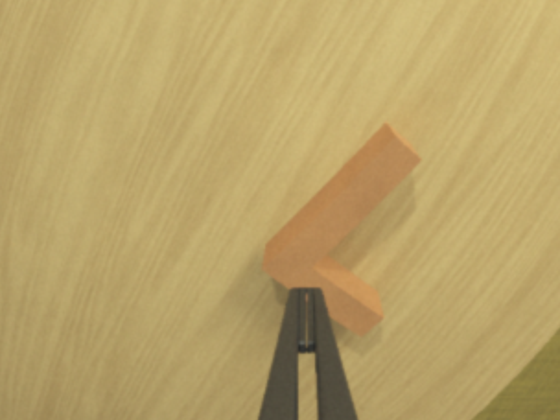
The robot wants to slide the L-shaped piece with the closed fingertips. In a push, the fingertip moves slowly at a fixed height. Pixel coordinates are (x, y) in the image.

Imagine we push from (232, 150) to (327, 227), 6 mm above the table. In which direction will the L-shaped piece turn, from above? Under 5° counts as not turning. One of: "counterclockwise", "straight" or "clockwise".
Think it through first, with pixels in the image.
In the image, it goes mostly right.
The center of mass is at (337, 239). Projected to the push's height, it's at (336, 234).
The push's line passes through the center of mass.
Pushing right, through the center of mass, slides it with almost no turn.
Answer: straight
